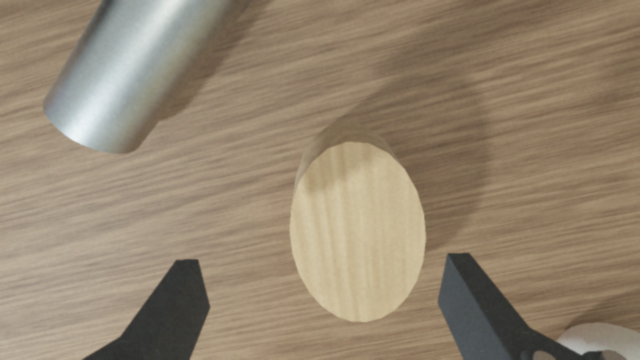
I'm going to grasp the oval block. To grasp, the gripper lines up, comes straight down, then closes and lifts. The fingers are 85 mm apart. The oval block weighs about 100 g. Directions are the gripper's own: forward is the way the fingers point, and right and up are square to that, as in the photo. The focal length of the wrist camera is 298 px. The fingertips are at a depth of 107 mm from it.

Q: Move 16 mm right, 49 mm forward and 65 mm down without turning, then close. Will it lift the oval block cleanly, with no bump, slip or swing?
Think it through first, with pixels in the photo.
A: Open fingertips: (279, 303) and (420, 300)
Their height above the table: 18 mm
Way in: clear.
The fingers overlap it by 14 mm from their tips.
They meet a corner or a slope.
That's too steep for friction to hold.
Answer: No

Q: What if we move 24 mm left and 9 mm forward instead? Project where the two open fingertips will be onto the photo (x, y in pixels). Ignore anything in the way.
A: (152, 268) and (371, 263)

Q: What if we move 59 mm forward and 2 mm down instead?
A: (242, 206) and (400, 202)
